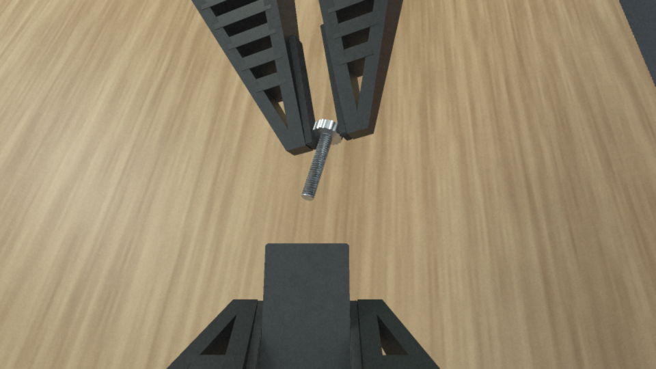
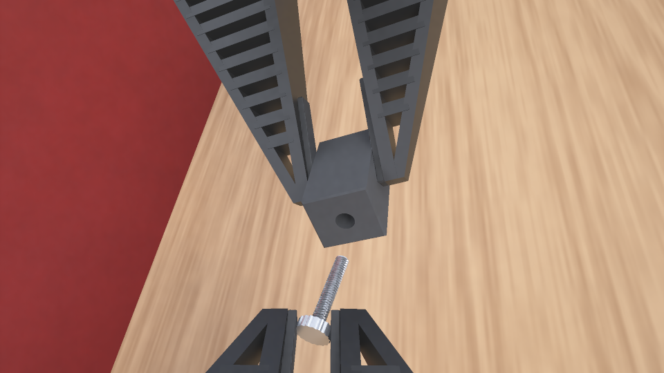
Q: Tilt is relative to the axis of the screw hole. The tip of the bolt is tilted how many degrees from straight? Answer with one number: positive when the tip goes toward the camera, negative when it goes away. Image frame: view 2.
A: +13°
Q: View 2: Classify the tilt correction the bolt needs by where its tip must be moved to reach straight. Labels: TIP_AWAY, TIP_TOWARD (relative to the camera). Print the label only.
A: TIP_AWAY
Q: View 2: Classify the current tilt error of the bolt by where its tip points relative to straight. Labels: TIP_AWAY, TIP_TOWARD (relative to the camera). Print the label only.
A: TIP_TOWARD
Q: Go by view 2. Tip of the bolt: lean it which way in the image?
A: Left
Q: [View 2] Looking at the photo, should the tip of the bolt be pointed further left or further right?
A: It should be pointed further left.
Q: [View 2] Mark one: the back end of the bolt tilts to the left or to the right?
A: left
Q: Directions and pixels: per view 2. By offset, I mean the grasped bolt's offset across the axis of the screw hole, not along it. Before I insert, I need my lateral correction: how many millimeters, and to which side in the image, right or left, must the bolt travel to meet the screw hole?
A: 0.9 mm, left
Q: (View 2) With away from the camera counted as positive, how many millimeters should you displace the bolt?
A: -0.9 mm
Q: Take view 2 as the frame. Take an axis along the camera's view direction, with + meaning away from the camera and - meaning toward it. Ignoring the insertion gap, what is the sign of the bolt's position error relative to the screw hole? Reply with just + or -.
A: +
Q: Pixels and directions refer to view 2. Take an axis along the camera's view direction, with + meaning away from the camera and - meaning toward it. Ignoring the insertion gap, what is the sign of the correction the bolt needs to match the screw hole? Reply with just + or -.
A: -
